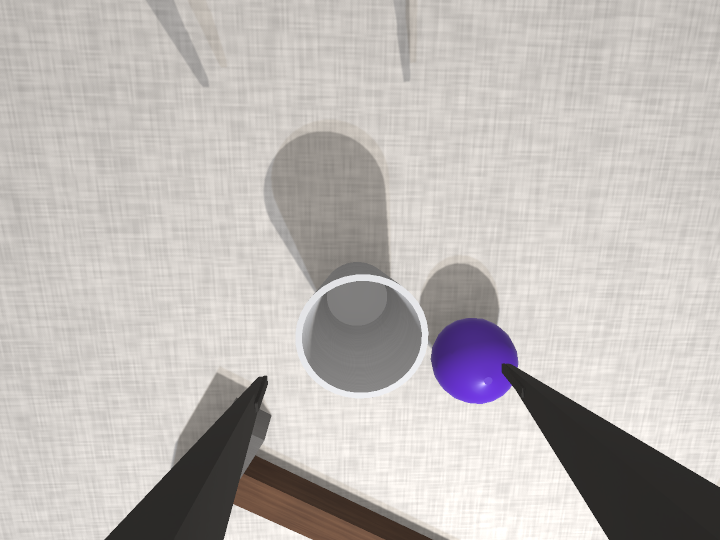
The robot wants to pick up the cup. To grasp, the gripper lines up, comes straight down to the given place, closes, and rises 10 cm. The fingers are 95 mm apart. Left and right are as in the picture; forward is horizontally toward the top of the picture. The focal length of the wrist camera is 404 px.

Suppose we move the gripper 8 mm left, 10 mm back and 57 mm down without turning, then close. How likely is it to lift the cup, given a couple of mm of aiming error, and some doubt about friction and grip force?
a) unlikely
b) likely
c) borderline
b

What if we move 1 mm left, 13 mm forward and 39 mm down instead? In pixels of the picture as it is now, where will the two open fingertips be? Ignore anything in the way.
(278, 315) and (470, 306)

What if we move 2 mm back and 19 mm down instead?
(275, 362) and (484, 352)

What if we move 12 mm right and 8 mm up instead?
(295, 389) and (539, 376)

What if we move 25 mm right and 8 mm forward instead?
(331, 360) and (564, 348)
